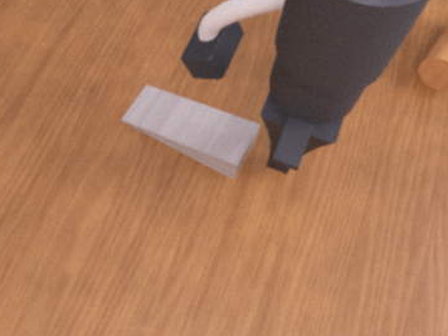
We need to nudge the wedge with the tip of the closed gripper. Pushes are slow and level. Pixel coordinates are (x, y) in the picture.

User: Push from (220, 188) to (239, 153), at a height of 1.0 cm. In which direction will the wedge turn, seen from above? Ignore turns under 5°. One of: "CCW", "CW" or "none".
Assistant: CCW
